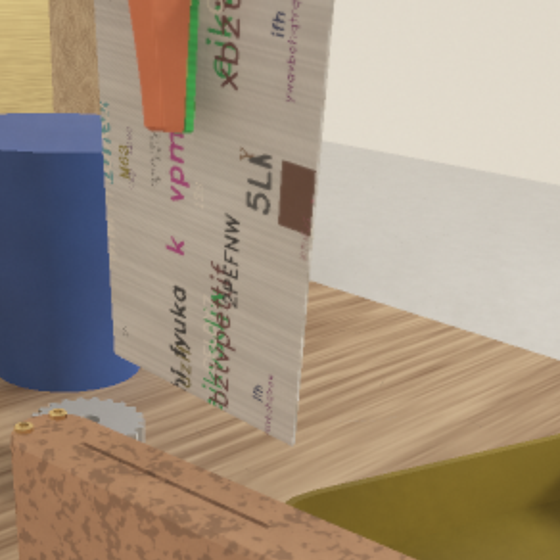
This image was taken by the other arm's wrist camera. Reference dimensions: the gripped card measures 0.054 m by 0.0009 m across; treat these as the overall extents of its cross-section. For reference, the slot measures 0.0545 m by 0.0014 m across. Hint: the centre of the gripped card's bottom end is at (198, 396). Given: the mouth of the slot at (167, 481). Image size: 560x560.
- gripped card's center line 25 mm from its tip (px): (199, 297)
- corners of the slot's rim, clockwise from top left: (81, 444), (85, 442), (267, 524), (263, 527)
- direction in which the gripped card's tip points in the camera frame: [-0.02, 0.78, 0.63]
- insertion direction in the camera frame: [-0.04, 0.88, 0.47]
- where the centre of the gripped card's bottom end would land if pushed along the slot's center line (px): (197, 447)
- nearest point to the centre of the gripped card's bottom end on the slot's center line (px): (168, 428)
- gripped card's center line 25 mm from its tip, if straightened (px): (202, 288)
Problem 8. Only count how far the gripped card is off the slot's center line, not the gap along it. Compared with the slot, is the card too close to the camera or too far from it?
Too far
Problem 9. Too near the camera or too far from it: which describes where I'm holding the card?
Too far from it.
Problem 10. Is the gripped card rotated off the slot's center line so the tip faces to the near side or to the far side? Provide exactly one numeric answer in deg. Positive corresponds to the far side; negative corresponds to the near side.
10
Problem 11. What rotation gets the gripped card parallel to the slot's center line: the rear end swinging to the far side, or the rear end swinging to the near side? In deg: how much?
10° to the far side
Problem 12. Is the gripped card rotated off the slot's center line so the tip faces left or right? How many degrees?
1° right
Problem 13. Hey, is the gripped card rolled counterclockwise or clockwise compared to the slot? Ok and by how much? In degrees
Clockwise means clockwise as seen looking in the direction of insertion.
2° clockwise
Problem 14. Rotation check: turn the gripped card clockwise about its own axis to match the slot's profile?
no
